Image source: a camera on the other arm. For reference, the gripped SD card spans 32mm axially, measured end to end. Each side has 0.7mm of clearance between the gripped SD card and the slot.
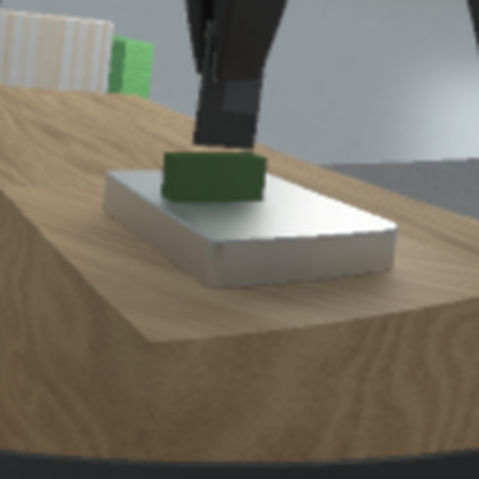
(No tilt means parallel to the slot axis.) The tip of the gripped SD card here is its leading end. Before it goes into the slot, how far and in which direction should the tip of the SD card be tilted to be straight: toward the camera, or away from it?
7° away from the camera
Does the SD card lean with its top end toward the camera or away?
away
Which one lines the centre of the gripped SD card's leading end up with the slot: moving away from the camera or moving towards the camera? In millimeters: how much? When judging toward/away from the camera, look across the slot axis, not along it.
Hard to tell from this view: somewhere between 0.0 mm and 21.0 mm away. A closer look or another angle would help.
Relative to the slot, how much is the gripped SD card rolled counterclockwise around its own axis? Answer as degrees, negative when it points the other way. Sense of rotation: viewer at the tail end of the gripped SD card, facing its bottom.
18
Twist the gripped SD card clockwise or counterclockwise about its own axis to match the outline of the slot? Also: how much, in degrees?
Clockwise, 18°
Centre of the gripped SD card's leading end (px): (223, 148)
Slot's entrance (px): (217, 154)
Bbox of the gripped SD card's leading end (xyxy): [191, 144, 254, 150]
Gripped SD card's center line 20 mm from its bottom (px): (232, 80)
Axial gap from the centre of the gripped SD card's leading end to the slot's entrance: 3.7 mm
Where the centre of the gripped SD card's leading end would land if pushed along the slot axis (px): (222, 160)
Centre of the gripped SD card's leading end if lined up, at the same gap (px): (218, 142)
